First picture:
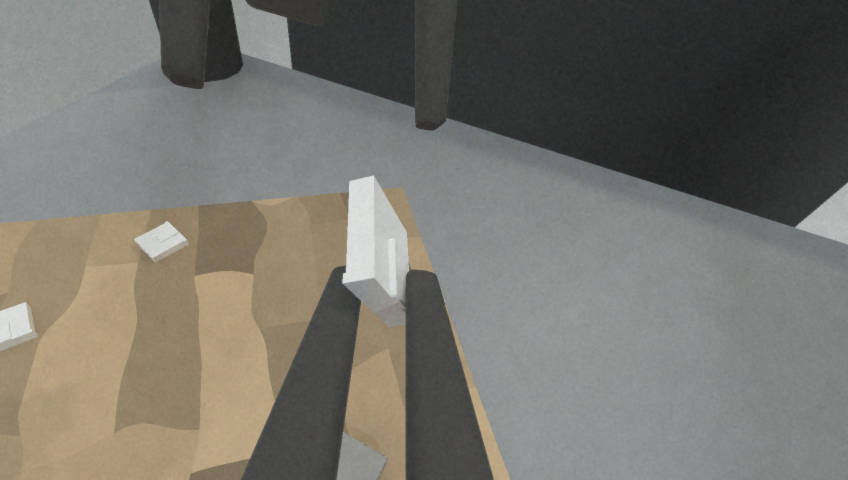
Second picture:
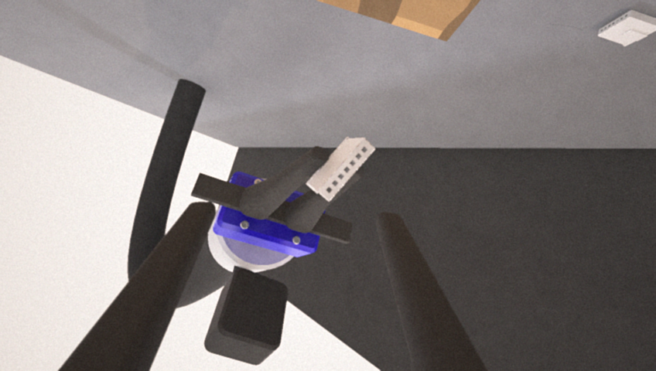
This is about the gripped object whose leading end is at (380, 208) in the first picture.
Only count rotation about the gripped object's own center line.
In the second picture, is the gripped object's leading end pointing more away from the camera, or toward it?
toward
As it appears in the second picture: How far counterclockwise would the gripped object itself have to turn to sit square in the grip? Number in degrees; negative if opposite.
+21.0
